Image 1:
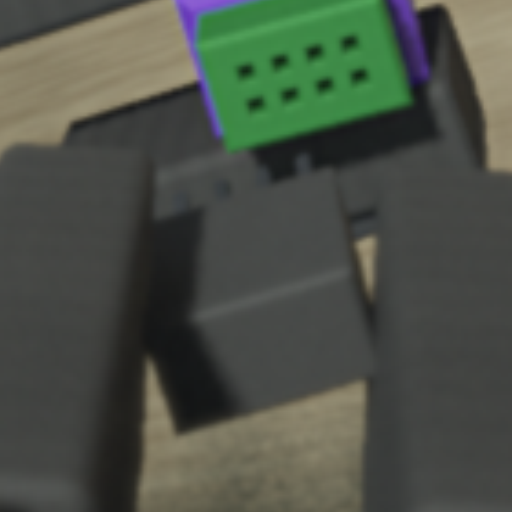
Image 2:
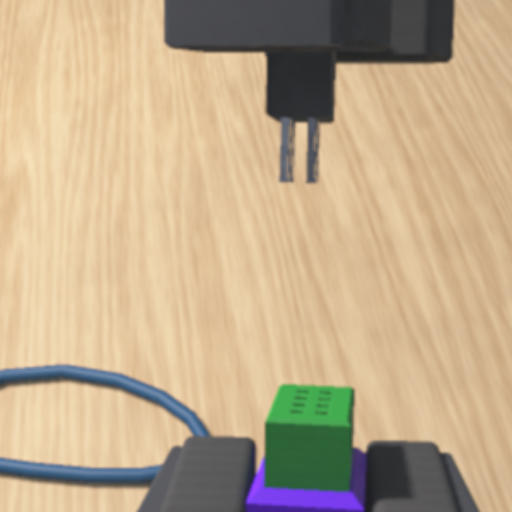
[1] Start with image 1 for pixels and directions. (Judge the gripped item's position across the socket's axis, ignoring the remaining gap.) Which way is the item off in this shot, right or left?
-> It's off to the left.

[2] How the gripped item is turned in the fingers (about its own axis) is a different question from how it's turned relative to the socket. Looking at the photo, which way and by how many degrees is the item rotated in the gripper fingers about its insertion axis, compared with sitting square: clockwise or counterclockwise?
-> counterclockwise, 20°

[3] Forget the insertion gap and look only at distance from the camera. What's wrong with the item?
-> Too close to the camera.

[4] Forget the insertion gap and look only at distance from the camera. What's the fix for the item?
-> Move it away from the camera.

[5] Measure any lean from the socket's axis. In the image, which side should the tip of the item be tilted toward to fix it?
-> Right

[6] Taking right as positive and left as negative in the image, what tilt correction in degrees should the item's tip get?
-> 3°

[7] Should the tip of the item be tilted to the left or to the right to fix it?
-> The tip should be tilted to the right.
